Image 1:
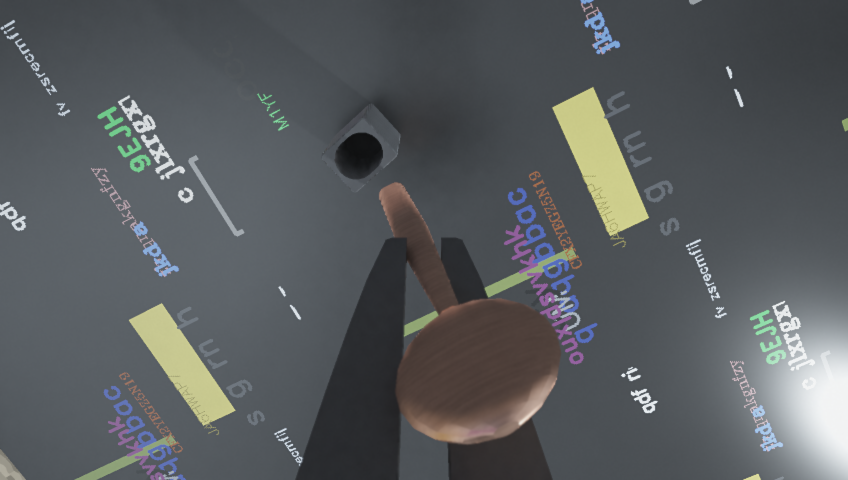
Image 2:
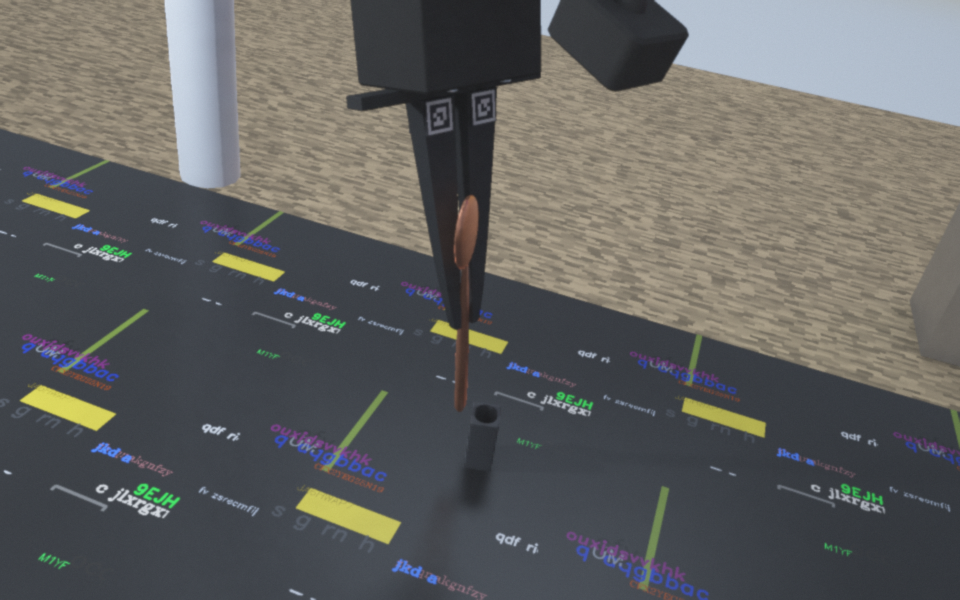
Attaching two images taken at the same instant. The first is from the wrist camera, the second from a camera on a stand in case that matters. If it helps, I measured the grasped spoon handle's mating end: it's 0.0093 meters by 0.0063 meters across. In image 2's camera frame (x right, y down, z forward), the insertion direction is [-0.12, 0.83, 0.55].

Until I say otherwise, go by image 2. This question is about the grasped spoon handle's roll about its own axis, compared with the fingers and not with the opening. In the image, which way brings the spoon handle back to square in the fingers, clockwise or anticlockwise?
clockwise
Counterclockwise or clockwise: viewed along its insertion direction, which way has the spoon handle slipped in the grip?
It has slipped counterclockwise in the grip.
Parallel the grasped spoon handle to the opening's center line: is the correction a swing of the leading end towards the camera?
yes
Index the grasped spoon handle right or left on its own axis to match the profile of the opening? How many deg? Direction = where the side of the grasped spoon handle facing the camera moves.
16 deg right
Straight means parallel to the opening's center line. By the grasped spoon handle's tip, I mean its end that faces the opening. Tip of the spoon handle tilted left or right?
Right
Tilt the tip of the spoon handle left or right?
Left
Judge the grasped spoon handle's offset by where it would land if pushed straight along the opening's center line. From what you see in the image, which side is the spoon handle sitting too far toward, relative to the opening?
The left
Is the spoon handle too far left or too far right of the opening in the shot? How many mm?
Left, 16 mm
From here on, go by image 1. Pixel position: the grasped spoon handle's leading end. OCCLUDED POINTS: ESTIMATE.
(391, 191)
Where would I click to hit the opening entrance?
(358, 156)
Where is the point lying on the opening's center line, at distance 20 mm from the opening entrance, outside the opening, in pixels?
(353, 169)
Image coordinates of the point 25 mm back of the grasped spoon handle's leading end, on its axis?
(399, 207)
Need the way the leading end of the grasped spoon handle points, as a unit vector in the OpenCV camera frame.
[-0.15, -0.28, 0.95]
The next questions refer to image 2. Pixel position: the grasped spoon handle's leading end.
(460, 408)
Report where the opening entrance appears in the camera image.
(486, 413)
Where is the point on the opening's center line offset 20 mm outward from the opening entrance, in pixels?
(490, 388)
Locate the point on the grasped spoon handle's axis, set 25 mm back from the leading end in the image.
(461, 380)
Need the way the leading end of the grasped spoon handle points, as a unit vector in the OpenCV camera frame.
[-0.04, 0.75, 0.66]
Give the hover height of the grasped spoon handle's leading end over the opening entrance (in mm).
1
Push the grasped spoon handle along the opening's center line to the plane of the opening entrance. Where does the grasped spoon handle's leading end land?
(460, 409)
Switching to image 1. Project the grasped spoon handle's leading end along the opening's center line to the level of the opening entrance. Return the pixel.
(391, 190)
